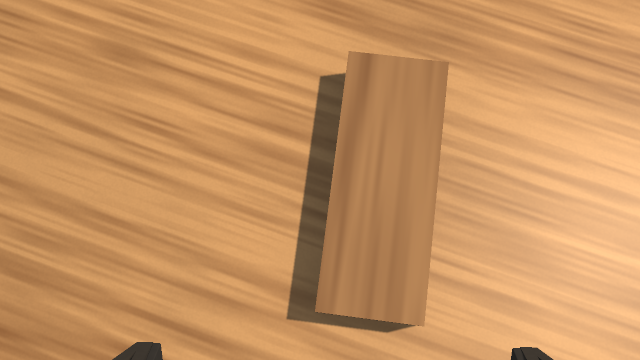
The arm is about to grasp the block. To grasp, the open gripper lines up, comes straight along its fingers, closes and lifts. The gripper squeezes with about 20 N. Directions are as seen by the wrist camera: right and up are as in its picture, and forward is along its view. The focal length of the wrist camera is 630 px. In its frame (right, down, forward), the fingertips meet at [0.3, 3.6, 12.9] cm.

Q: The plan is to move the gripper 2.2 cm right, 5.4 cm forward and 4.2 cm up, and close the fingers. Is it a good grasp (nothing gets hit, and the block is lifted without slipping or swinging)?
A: Yes.

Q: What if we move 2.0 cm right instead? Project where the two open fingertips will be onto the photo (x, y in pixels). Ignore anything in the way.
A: [260, 353] and [610, 358]

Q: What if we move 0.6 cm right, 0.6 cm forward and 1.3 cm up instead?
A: [198, 283] and [530, 287]
